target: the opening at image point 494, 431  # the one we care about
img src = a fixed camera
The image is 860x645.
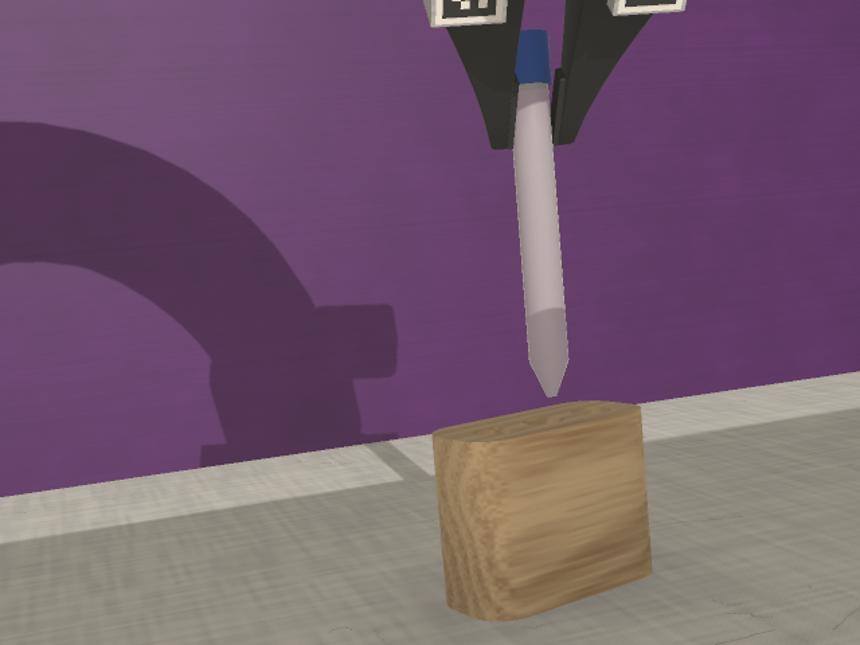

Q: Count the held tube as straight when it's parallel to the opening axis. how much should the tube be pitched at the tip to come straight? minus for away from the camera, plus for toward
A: -2°
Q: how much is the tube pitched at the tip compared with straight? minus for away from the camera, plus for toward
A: +2°
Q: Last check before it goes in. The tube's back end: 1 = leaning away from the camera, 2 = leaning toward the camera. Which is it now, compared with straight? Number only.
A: 1
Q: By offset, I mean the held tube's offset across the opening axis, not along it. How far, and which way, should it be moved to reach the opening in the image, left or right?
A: 16 mm left
